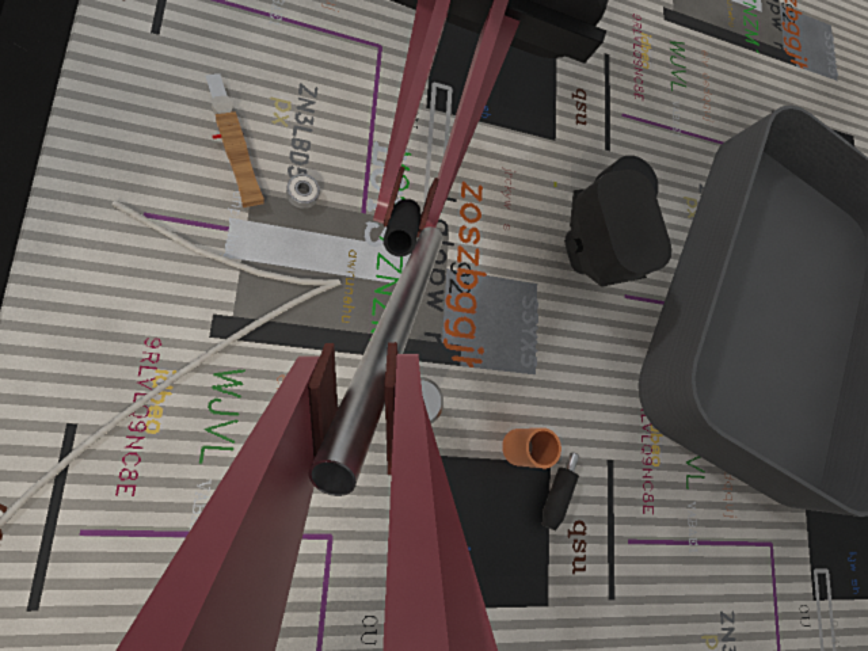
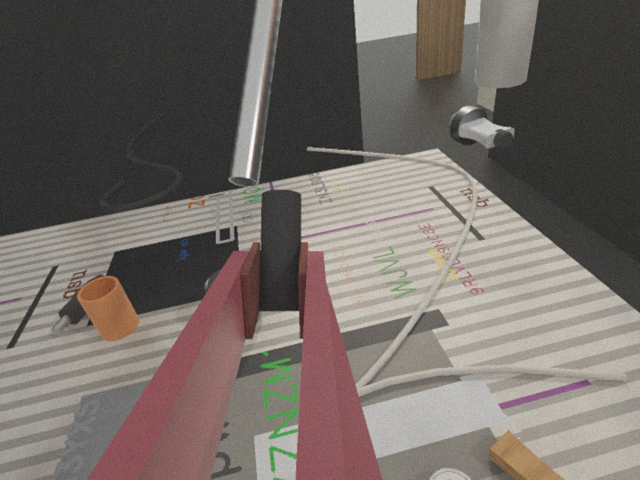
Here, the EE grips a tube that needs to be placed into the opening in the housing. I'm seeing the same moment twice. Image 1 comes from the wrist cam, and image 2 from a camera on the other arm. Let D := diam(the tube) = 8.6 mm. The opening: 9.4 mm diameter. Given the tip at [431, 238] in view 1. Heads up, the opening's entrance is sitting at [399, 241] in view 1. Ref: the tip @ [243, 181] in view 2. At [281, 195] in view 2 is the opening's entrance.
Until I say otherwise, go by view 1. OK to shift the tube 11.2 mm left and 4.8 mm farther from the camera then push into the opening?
No. Tilt the tube's back end 6 degrees right, pivoting on its tip. Then make that move, and guide it straight in.
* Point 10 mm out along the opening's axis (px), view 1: [396, 252]
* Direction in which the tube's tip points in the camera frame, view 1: [0.14, -0.48, 0.87]
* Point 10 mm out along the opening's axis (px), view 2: [282, 164]
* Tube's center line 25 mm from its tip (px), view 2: [254, 103]
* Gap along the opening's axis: 2.3 mm
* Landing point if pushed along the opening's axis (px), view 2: [243, 189]
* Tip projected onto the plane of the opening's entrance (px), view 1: [431, 235]

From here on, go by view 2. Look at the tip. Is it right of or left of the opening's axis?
Left

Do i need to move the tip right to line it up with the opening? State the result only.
Yes
